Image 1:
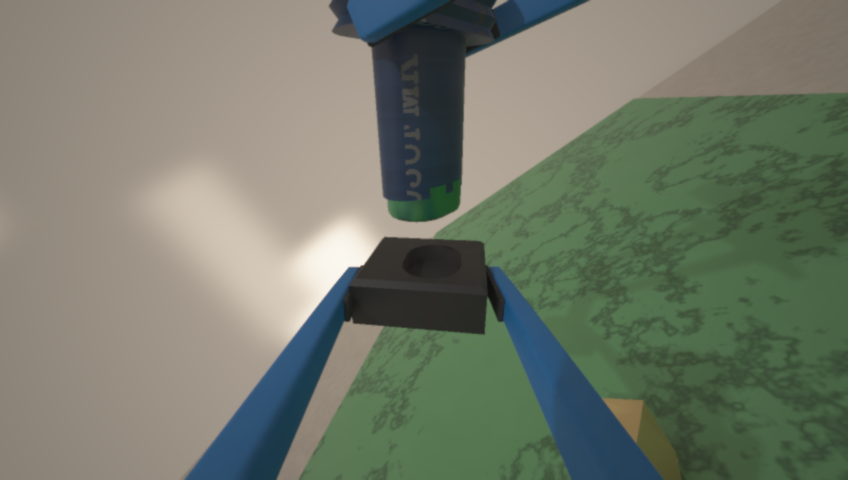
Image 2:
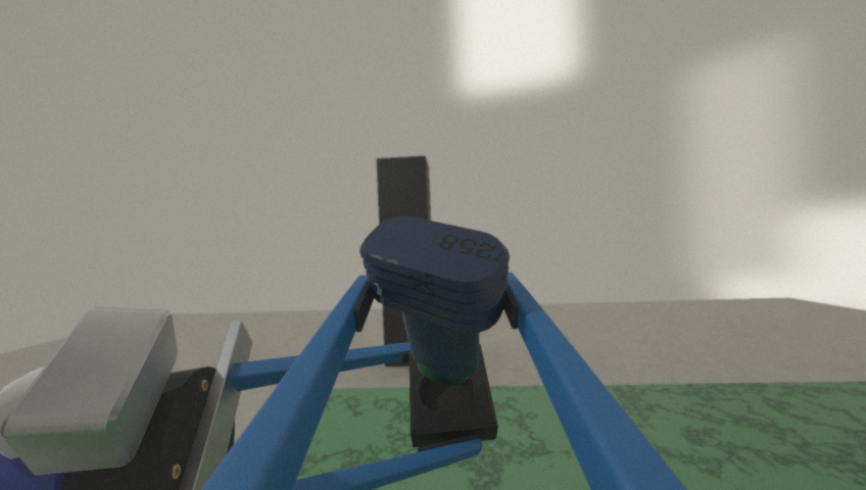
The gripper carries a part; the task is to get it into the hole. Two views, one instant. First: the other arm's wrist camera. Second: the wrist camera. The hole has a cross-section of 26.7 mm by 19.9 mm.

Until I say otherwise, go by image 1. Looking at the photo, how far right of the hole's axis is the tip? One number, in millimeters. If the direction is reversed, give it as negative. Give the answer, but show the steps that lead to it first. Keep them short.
Tip at (425, 209), hole at (432, 259)
Gap along the axis ≈ 18.3 mm
Pushed straight in, it lands at (425, 259)
Its miss has a component of 7.2 px left
Scale that way ≈ 2.86 px/mm
Offset = 7.2 / 2.86 = 2.5 mm
So: -2.5
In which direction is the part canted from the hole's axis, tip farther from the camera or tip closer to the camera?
farther
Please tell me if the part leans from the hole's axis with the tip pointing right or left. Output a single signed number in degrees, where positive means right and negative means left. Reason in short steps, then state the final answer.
Tip at (425, 209)
30 mm back along its center line: (422, 110)
If it were straight, that would be at (423, 110)
The difference has a component of 0.8 px left
At about 3.43 px/mm, that's 0.8 / 3.43 = 0.2 mm
Its rear end leans asin(0.2 / 30) = 0° that way
So: 0
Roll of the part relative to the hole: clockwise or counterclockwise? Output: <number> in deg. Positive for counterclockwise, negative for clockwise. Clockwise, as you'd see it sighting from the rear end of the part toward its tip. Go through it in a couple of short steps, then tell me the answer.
Across its tip, its midline runs from (404, 204) to (448, 214)
Matched to the hole, that would run from (397, 208) to (453, 210)
So it's rolled about 30° clockwise
So: -30
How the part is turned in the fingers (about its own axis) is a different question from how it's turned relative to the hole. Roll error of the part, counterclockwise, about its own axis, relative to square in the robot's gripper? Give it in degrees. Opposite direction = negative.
-27
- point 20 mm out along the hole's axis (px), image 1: (432, 204)
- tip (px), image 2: (444, 363)
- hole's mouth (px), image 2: (446, 389)
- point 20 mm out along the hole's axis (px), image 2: (445, 366)
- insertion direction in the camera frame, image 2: [0.05, 0.77, 0.63]
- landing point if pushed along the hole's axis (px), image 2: (445, 384)
